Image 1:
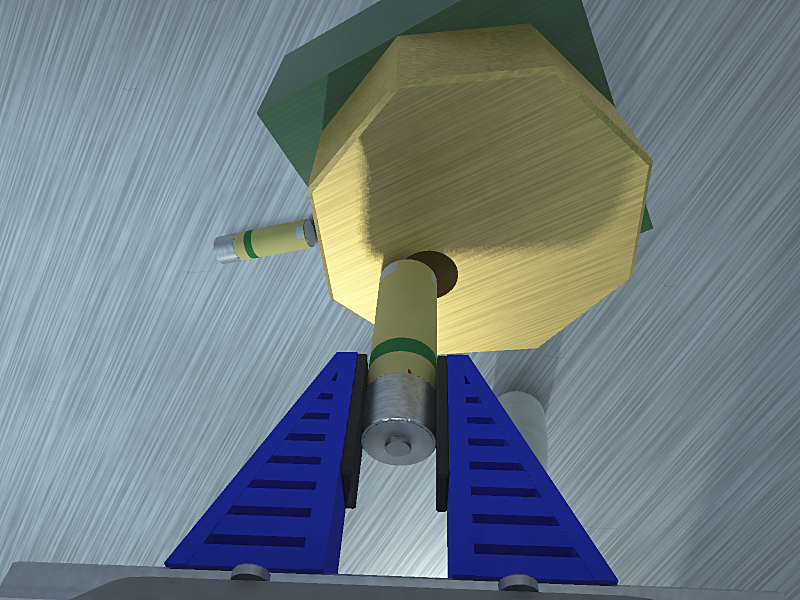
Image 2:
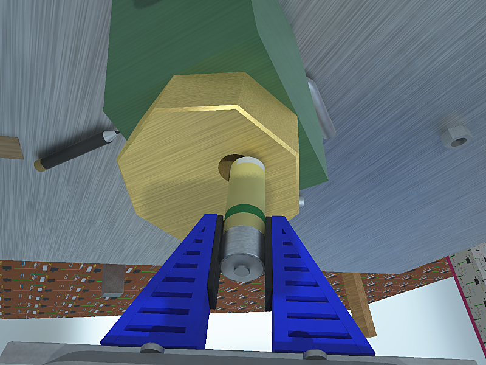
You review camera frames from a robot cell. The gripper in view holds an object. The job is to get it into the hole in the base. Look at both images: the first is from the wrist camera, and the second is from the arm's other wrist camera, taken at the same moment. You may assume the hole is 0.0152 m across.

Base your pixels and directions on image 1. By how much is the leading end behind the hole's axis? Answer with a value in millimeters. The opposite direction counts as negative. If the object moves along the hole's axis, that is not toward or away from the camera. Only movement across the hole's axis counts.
0.6
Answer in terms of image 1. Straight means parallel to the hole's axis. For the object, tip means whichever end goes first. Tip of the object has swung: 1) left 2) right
2
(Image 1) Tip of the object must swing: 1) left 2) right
1
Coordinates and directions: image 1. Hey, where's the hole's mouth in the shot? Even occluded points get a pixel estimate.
x=427, y=275
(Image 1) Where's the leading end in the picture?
x=408, y=281
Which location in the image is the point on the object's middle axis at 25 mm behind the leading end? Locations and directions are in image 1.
x=403, y=350
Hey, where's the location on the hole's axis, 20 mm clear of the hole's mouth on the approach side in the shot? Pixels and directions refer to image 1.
x=430, y=328
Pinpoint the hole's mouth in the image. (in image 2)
x=236, y=169
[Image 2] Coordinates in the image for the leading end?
x=247, y=170
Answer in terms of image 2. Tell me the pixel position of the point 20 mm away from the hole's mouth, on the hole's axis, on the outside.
x=230, y=201
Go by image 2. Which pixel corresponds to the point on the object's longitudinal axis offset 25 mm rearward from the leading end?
x=245, y=212
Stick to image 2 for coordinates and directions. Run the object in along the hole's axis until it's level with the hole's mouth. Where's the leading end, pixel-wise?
x=248, y=168
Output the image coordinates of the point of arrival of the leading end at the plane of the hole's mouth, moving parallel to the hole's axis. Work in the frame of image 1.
x=408, y=278
